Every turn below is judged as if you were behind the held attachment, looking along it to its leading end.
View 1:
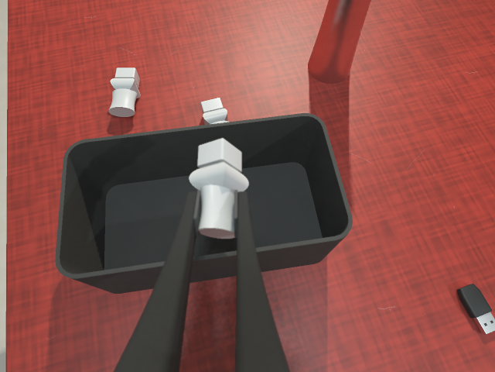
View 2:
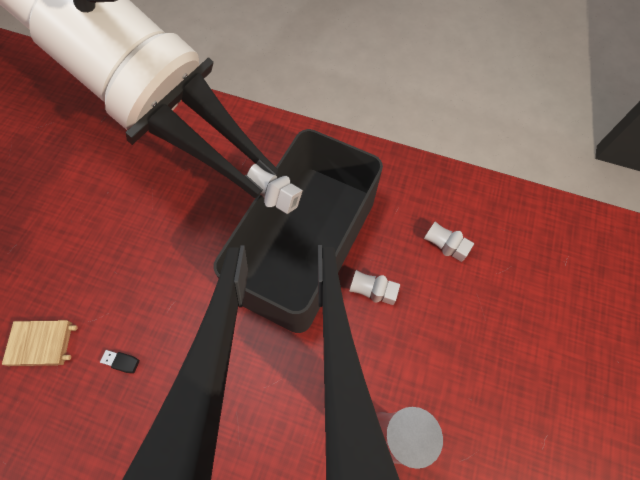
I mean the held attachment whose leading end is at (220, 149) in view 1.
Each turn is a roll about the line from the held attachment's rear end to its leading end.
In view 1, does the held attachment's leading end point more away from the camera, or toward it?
Away
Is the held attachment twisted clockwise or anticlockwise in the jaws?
Anticlockwise
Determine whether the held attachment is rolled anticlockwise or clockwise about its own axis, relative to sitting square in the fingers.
Anticlockwise
